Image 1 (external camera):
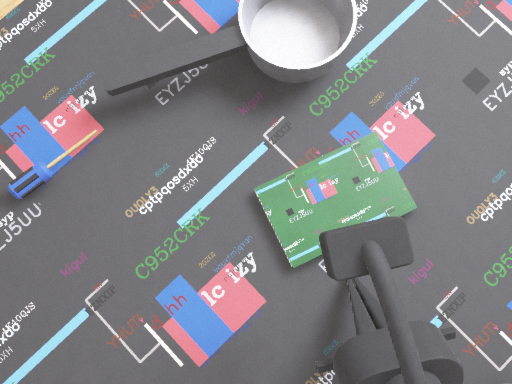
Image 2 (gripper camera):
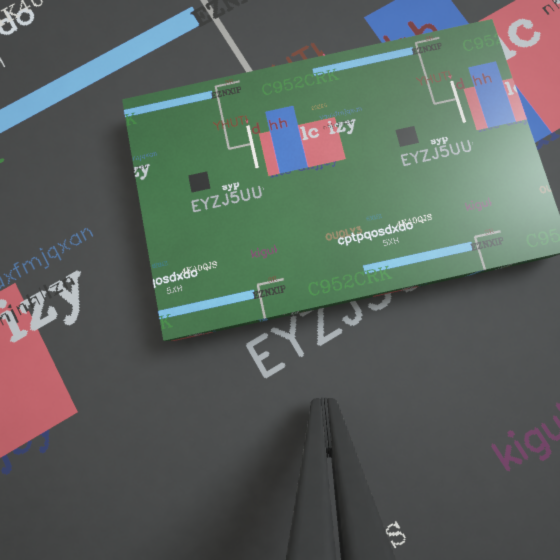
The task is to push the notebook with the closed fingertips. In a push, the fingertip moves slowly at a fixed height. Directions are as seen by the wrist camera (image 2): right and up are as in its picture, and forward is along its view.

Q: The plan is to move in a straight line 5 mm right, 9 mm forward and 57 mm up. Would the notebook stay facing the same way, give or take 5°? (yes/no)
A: yes

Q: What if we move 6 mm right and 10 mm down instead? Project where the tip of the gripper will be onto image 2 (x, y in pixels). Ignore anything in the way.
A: (343, 432)
